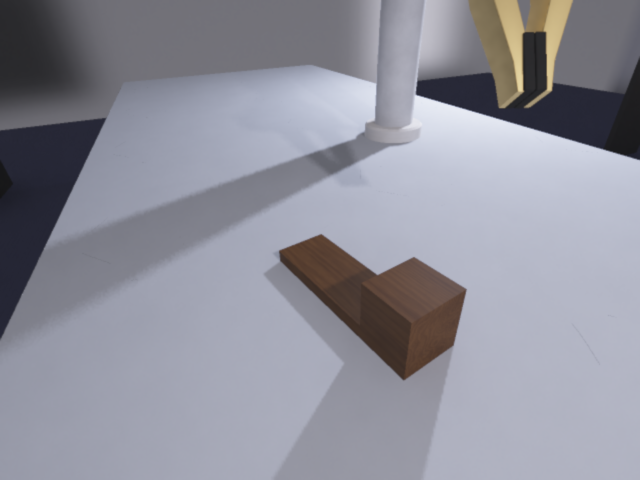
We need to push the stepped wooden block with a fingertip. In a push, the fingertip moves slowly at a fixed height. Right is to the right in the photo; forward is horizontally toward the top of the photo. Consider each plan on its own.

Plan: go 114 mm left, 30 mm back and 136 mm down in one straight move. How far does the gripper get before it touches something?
About 148 mm

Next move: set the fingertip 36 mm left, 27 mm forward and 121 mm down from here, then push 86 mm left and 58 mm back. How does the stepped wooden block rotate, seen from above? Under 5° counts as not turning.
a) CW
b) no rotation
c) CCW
c

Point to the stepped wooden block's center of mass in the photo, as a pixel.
[376, 298]

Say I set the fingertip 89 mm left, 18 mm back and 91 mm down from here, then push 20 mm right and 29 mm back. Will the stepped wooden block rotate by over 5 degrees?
No.

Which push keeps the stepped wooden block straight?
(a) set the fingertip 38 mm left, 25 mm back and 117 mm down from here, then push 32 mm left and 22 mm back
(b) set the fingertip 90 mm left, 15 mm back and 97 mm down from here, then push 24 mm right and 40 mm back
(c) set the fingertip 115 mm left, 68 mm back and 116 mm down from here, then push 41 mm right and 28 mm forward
(b)
